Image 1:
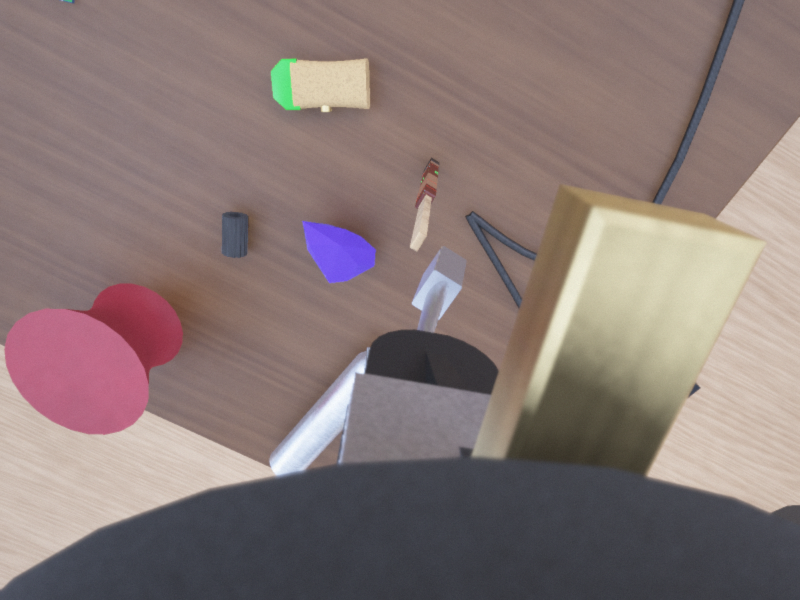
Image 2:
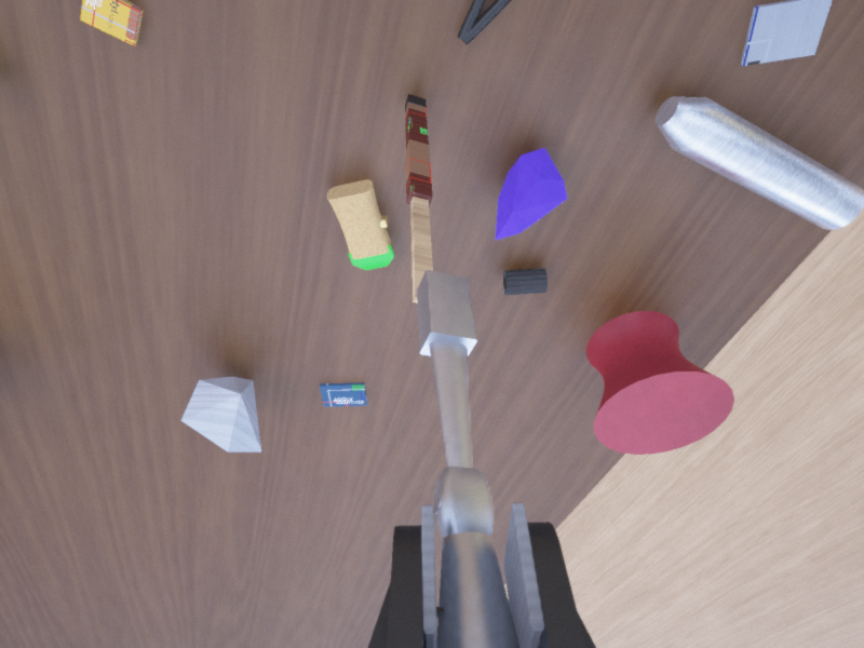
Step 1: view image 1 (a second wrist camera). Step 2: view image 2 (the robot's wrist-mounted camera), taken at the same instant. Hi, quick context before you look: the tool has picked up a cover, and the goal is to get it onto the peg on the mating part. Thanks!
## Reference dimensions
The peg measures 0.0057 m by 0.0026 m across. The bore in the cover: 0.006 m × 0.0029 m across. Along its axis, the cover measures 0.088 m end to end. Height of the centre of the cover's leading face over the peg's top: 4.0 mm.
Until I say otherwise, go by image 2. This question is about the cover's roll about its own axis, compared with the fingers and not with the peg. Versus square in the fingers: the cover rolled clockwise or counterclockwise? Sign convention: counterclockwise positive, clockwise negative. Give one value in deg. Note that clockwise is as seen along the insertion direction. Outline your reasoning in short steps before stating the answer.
Across its leading end, its midline runs from [420, 280] to [462, 288]
Square in the fingers, that would run from [419, 285] to [464, 283]
So it's rolled about 19° clockwise
Answer: -19

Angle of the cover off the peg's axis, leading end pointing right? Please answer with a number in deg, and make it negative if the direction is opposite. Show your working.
Leading end at [442, 284]
50 mm back along its center line: [459, 457]
If it were straight, that would be at [455, 445]
The difference has a component of 3.8 px right
At about 4.98 px/mm, that's 3.8 / 4.98 = 0.8 mm
Its rear end leans asin(0.8 / 50) = 1° that way, so its leading end points left
Answer: -1

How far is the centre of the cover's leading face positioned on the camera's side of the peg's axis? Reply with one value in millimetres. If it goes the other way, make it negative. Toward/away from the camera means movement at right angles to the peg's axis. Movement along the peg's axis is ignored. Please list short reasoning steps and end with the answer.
Image 2: leading end at [442, 284], peg at [423, 301]
Image 1: leading end at [444, 268], peg at [418, 242]
Let g be the gap along the axis, d the offset away from image 2's camera, and s the offset to the right in image 2
s ≈ 5.2 mm
In image 2 it looks -4.4 mm out along the axis: 0.66 g + 0.75 d - 0.02 s = -4.4
In image 1 it looks 9.2 mm across the axis (right is positive): -1.0 d = 9.2
Solving: g = 3.9 mm, d = -9.2 mm
Answer: 9.2

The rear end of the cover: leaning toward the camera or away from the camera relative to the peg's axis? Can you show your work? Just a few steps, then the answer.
If it were straight, the cover would be seen about 40° from end-on
It's seen about 45° from end-on
Its rear end leans 45 - 40 = 5° away from the camera, so its leading end points toward the camera
Answer: away

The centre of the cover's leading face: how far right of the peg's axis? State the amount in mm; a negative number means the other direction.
5.2
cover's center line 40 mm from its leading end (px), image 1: [426, 327]
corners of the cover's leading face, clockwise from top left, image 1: [442, 244], [467, 260], [446, 290], [422, 275]
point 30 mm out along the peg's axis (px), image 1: [411, 278]
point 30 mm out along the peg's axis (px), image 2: [427, 384]
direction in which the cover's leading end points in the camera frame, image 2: [-0.06, -0.75, 0.65]
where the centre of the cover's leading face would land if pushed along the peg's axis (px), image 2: [441, 275]
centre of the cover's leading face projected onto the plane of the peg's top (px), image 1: [444, 263]
